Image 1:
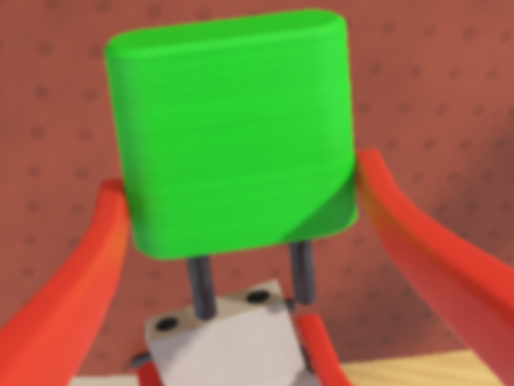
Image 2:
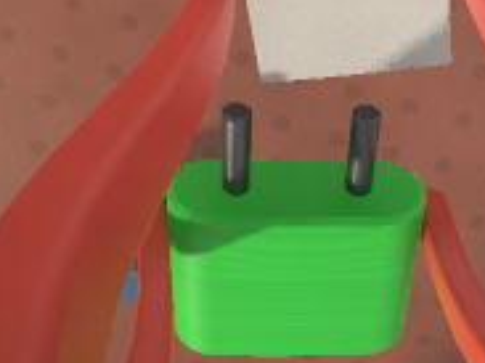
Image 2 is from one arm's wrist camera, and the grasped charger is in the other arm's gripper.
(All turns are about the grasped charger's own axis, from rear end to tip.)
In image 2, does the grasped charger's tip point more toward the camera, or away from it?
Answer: toward

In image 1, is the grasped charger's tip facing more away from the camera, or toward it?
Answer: away
